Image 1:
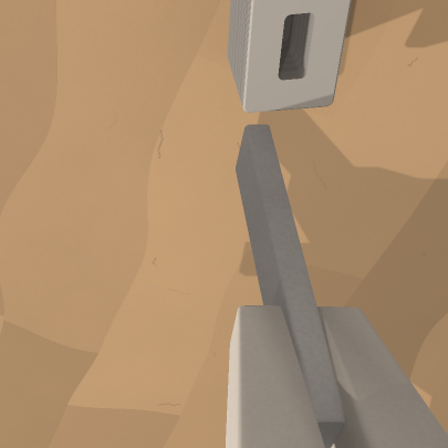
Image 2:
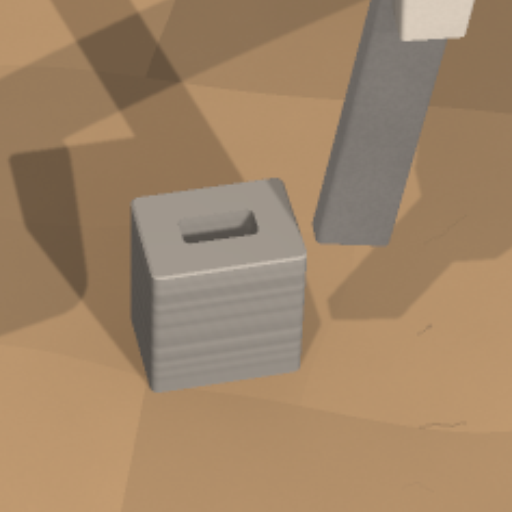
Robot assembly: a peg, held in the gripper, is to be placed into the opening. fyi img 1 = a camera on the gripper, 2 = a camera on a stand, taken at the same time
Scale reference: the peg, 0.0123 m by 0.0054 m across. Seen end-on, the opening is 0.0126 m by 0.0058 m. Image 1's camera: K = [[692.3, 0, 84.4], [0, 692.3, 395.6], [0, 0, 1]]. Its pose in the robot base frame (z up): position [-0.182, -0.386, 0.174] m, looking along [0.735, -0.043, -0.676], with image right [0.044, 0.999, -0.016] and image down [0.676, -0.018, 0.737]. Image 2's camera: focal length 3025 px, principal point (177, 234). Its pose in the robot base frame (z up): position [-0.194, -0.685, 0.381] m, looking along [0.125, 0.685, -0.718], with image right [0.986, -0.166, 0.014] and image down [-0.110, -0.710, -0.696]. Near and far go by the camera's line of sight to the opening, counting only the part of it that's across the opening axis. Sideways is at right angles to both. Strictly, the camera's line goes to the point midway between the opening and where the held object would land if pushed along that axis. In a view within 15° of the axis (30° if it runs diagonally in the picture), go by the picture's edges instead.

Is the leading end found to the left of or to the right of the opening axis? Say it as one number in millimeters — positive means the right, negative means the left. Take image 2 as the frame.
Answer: +21
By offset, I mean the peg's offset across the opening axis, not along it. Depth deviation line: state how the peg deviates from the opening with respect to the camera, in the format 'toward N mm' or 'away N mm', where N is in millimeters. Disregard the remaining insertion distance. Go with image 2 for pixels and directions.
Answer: toward 1 mm
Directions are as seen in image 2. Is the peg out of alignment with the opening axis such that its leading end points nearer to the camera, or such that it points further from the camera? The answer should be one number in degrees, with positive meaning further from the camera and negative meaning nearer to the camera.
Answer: -3
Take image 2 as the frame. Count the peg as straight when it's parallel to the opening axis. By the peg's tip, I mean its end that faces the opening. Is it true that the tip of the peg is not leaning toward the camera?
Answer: No
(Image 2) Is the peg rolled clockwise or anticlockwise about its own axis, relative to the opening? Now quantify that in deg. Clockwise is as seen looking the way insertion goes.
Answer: Clockwise, 6°
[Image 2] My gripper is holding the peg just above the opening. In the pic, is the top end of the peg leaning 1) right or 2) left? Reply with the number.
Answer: 1
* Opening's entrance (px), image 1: (295, 47)
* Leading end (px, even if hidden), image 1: (251, 147)
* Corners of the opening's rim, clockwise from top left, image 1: (285, 14), (315, 12), (305, 78), (277, 80)
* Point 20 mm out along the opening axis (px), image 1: (316, 91)
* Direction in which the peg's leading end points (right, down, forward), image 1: [-0.01, -0.83, 0.56]
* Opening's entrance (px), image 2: (218, 226)
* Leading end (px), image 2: (350, 235)
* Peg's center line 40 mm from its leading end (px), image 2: (401, 46)
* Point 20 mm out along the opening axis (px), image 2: (221, 137)
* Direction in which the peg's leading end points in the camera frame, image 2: [-0.16, 0.72, 0.68]
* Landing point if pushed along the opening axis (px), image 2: (349, 239)
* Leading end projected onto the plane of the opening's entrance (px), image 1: (251, 145)
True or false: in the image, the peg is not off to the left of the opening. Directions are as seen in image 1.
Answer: False
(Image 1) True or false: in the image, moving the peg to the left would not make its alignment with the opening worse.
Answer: False
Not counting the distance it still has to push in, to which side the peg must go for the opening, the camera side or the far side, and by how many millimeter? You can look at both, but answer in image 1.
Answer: To the camera side, 15 mm.
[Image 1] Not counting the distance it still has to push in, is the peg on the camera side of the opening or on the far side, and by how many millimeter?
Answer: On the far side, 15 mm.
